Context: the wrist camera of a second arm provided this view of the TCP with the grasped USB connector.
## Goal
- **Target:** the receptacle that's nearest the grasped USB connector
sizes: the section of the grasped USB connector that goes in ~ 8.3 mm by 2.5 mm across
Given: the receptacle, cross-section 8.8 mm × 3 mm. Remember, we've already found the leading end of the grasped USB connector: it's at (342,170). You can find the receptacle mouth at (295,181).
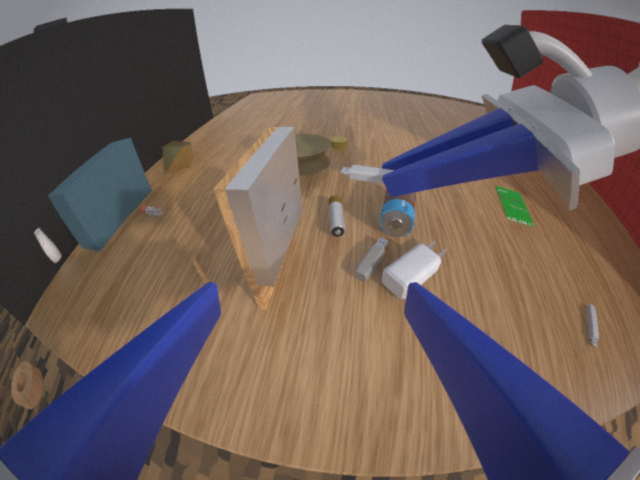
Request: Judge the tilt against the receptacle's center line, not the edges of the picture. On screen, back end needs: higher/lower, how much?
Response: Higher, 4°

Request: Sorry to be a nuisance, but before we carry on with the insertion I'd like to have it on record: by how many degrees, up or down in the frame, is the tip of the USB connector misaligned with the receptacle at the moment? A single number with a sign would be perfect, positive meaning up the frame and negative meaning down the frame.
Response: +4°

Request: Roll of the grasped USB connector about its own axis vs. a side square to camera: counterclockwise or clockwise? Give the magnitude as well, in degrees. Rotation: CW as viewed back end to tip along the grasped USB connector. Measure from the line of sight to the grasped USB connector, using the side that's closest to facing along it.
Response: Unclear from this view: probably between 2 deg clockwise and 40 deg counterclockwise. A closer look or another angle would help.

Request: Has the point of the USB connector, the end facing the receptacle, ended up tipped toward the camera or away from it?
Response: Away from it

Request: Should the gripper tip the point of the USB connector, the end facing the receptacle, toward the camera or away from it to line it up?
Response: Toward the camera

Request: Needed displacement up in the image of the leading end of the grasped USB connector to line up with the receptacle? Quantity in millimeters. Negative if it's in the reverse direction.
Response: -9.9

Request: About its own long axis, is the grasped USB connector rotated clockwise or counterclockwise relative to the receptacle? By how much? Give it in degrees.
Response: Unclear from this view: somewhere between 32 deg clockwise and 10 deg counterclockwise. I'd look again from closer, or from another side.

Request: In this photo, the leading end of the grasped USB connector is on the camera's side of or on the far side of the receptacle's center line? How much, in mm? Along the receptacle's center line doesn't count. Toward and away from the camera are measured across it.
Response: Unclear from this view: probably between 11.0 mm to the camera's side and 1.0 mm to the far side. I'd look again from closer, or from another side.
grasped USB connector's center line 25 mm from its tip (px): (375,175)
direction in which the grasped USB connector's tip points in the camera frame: [-0.90, -0.21, 0.37]
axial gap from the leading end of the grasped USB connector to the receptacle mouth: 34.8 mm
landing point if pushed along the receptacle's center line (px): (295,168)
